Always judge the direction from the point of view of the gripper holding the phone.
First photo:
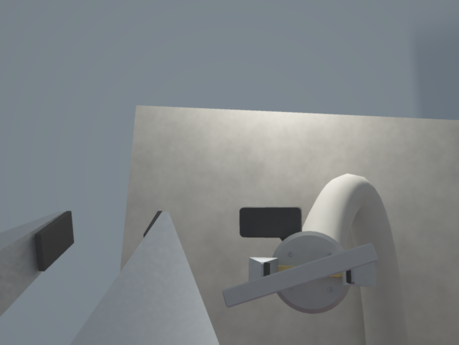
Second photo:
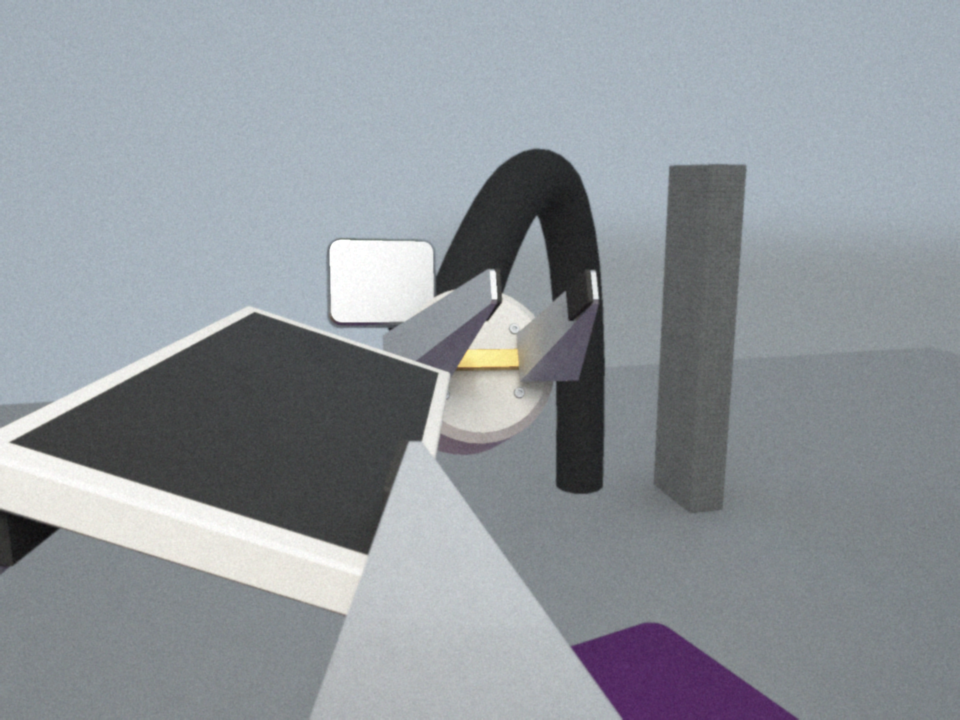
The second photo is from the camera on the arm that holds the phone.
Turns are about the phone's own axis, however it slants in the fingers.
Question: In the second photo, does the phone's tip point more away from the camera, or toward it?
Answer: Away
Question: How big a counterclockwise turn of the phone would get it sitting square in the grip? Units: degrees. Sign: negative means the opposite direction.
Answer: +19
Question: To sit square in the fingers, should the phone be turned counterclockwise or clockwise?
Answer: Counterclockwise
